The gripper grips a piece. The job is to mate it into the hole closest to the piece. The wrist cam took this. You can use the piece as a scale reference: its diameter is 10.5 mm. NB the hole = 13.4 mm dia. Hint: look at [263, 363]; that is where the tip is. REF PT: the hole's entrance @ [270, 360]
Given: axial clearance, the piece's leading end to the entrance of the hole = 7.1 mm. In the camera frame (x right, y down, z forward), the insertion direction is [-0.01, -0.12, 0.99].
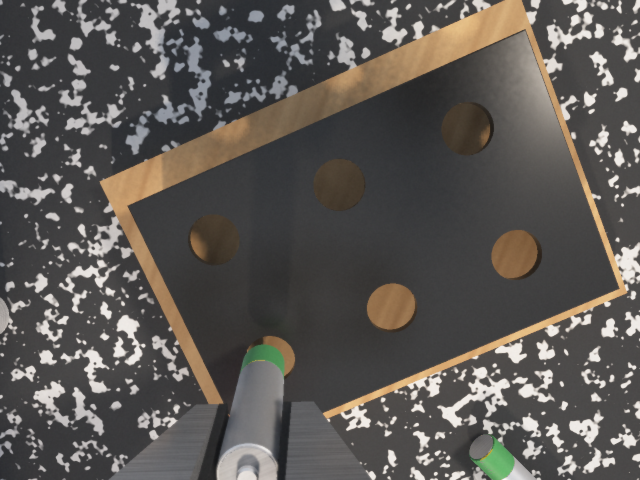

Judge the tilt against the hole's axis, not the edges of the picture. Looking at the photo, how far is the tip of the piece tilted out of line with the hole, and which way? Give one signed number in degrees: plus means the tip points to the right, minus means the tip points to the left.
-2°
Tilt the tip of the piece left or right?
Right
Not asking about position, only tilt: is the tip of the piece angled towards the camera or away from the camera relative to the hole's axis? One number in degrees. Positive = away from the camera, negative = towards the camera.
-1
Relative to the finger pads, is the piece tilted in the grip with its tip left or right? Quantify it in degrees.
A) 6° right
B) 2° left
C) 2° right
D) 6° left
B
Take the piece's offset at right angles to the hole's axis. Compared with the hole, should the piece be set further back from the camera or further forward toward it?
Further back
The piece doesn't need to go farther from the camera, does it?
Yes, it does.
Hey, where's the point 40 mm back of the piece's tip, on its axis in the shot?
[249, 459]
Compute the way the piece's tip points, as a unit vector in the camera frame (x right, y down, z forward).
[-0.05, -0.15, 0.99]
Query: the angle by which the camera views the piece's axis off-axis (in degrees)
24°
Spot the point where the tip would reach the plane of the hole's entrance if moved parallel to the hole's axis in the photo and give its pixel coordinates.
[266, 353]
